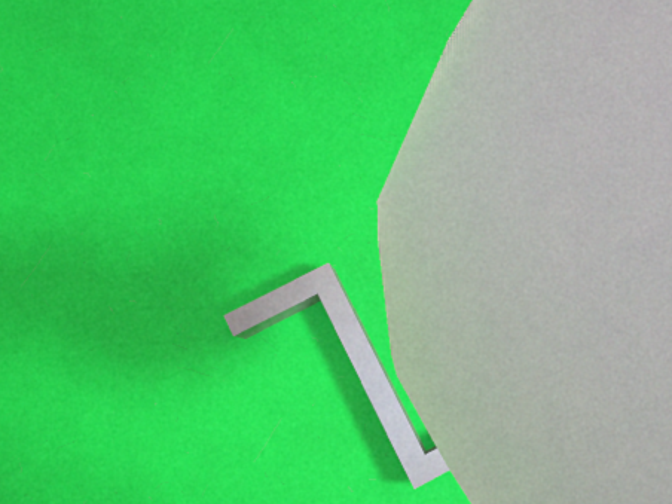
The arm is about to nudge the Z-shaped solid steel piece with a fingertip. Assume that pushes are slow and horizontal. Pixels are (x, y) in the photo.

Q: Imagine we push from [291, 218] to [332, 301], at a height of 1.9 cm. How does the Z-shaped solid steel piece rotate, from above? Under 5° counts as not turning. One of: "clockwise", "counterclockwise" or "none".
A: none
